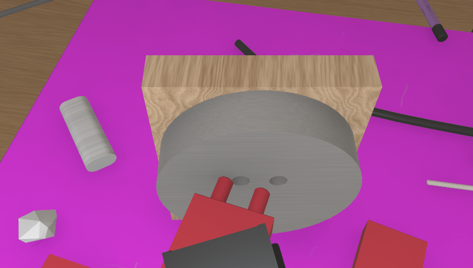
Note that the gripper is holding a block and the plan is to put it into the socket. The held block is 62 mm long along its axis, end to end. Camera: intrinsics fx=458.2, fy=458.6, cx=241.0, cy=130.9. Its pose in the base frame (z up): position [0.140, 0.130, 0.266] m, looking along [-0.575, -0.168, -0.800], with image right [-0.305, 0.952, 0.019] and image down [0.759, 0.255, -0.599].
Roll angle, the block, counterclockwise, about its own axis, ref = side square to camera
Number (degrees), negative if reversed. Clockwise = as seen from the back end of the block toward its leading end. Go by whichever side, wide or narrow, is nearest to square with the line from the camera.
9.4
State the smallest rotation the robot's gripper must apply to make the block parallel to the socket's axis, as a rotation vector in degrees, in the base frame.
[0, 0, 20]
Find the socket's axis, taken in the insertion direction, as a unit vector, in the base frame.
[-0.95, -0.32, 0.00]
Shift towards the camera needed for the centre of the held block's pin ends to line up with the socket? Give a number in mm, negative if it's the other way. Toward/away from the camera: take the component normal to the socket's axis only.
-3
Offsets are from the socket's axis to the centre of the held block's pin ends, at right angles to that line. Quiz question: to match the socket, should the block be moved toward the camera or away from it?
Away from it
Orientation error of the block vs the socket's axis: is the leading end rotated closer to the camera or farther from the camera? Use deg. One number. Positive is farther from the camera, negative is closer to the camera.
1.3
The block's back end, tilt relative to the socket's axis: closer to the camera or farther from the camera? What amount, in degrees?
1.3° closer
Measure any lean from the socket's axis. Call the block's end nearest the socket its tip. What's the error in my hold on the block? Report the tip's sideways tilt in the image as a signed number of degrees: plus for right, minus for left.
19.6°
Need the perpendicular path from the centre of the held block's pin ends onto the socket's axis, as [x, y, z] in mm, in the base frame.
[-2.3, 6.8, -2.6]
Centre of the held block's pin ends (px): (244, 185)
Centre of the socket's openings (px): (259, 180)
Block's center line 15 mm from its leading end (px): (233, 214)
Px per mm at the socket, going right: 2.2
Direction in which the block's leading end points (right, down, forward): [0.32, -0.75, 0.57]
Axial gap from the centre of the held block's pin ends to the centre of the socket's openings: 4 mm
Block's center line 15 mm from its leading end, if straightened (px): (245, 216)
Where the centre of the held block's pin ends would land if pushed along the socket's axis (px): (244, 178)
